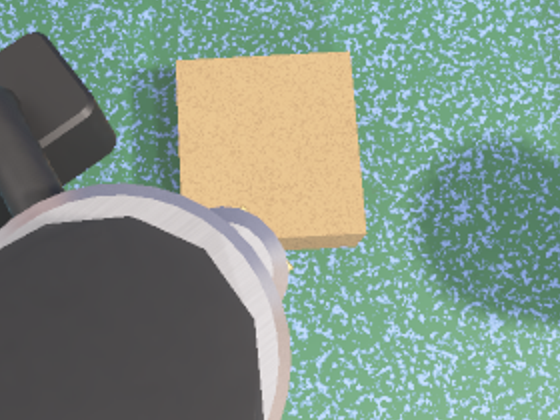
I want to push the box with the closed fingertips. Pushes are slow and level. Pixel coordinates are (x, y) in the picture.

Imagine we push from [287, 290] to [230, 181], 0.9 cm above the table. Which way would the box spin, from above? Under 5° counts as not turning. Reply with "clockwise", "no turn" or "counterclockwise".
clockwise
